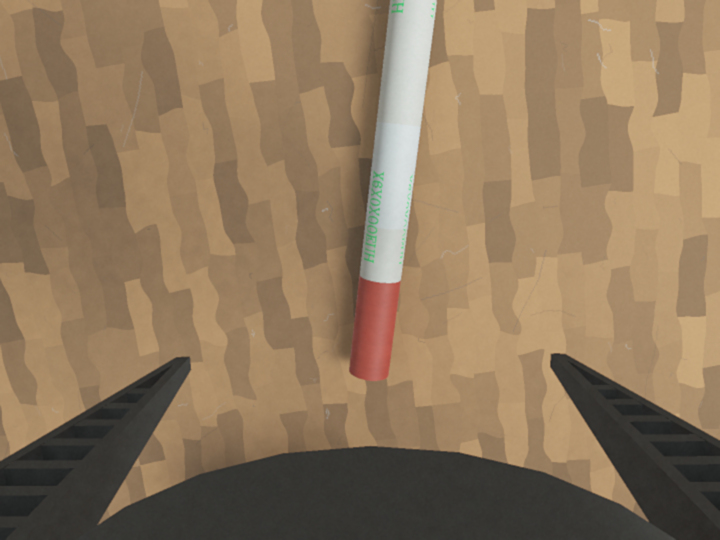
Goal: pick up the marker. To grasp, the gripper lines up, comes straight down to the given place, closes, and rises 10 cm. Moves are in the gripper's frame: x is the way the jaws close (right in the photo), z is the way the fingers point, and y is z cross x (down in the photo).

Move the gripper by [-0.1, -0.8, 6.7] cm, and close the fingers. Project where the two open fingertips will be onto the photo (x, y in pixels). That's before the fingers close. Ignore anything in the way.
[237, 274] and [497, 271]

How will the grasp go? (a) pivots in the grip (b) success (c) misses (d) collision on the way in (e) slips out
b
